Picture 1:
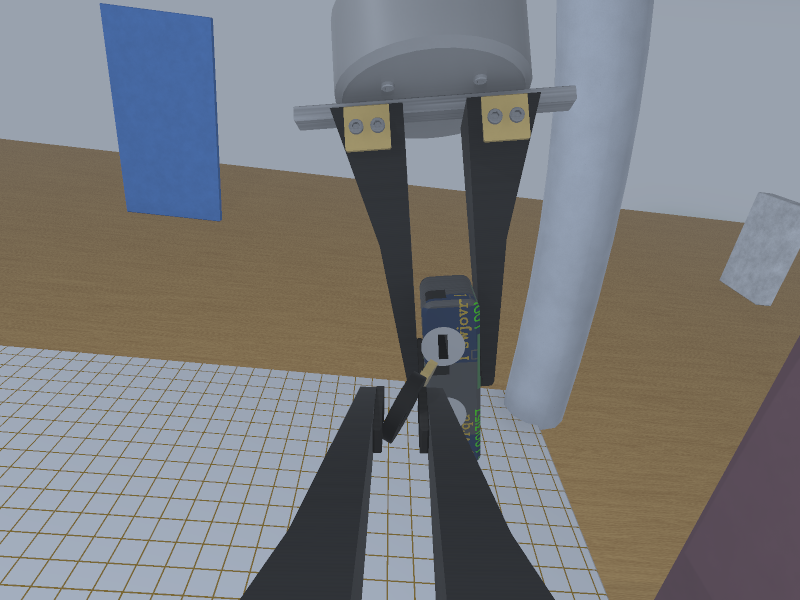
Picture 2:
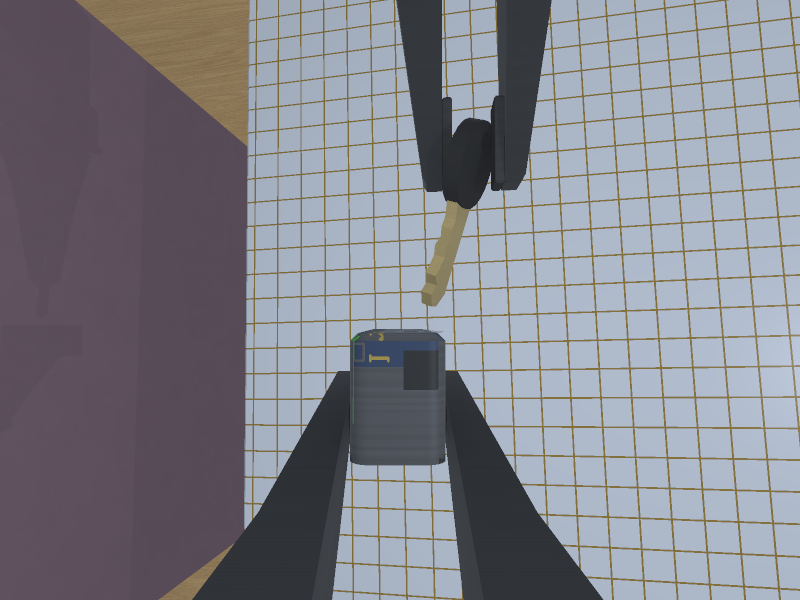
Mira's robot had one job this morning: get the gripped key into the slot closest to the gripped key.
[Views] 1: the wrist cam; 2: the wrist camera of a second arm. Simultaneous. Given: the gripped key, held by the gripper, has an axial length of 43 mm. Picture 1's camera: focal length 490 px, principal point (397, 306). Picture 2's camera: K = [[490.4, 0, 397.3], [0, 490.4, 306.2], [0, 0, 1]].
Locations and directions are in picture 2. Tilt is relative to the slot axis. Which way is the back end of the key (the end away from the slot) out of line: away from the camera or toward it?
Toward it

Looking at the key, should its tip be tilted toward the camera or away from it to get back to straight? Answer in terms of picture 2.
toward

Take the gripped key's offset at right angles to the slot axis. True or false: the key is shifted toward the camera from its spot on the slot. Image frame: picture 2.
False

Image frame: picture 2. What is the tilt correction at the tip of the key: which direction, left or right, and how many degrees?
Right, 16.0°

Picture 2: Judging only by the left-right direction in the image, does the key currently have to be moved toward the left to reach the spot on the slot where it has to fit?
Yes
